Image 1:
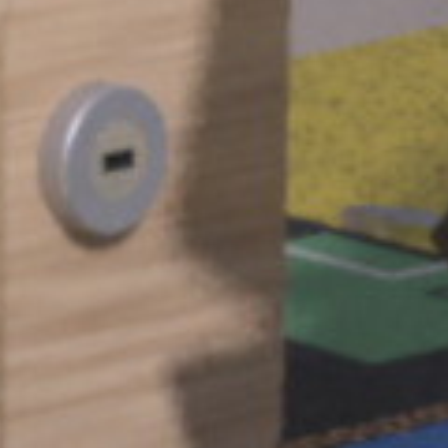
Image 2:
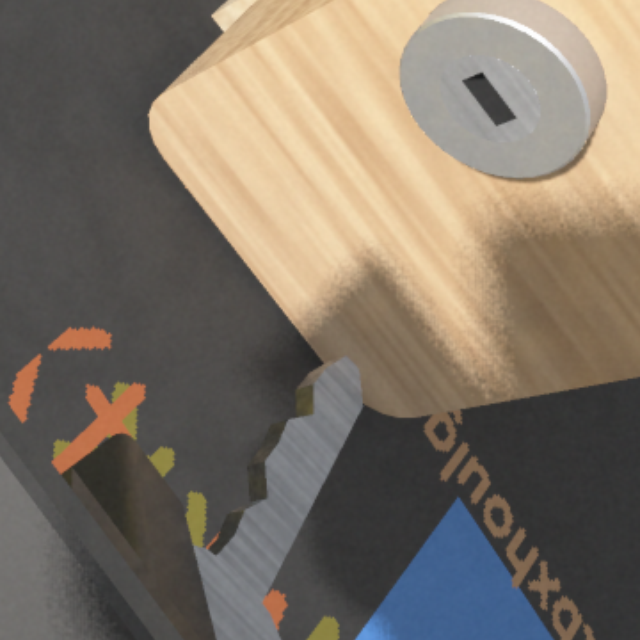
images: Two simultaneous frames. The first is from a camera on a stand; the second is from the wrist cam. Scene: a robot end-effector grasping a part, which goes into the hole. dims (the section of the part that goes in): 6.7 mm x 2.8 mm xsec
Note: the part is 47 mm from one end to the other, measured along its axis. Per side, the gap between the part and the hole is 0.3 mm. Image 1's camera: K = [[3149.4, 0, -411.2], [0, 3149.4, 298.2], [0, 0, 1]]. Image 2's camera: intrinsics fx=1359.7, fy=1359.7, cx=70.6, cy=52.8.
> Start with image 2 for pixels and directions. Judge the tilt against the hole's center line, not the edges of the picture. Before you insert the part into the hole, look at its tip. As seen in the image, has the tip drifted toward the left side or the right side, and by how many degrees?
The left side, 5 degrees
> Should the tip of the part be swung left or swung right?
It should be swung right.
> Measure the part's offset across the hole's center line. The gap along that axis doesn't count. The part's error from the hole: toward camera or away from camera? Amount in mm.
Away from camera, 5.4 mm.
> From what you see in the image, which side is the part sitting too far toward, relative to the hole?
The right
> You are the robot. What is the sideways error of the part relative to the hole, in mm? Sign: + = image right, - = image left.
+3.9 mm
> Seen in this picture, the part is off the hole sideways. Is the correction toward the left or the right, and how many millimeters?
Toward the left, 3.9 mm
